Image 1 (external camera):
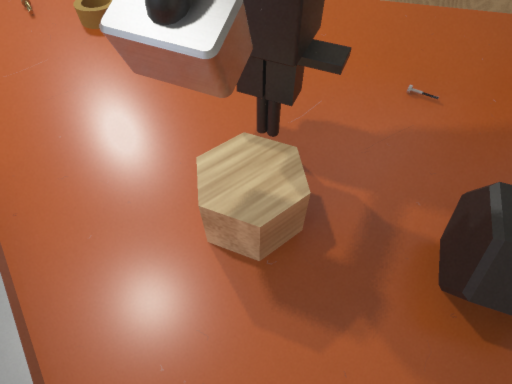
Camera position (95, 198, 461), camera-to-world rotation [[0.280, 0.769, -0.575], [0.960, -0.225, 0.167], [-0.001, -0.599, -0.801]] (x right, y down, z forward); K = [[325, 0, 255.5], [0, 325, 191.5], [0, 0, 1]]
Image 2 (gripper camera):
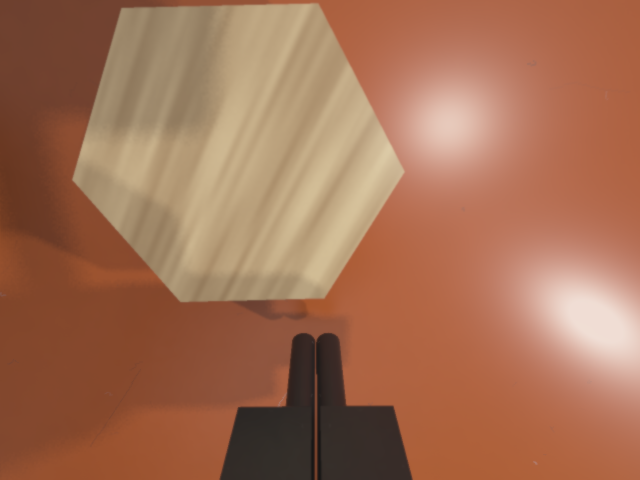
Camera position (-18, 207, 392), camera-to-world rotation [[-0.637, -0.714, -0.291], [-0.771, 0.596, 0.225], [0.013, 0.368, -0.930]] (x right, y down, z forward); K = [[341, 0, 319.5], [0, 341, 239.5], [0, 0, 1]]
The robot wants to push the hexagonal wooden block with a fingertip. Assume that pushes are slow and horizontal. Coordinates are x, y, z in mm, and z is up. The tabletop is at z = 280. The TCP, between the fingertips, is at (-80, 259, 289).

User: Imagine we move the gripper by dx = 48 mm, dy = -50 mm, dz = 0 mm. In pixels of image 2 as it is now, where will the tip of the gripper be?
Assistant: (343, 146)

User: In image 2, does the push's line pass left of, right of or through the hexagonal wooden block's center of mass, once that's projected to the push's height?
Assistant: Right of it

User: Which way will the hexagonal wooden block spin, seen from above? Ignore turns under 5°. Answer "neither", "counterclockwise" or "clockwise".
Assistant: counterclockwise

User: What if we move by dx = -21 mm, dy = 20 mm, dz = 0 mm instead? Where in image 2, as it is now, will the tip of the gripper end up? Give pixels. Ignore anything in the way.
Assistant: (312, 400)

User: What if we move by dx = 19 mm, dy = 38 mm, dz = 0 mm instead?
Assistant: (205, 363)
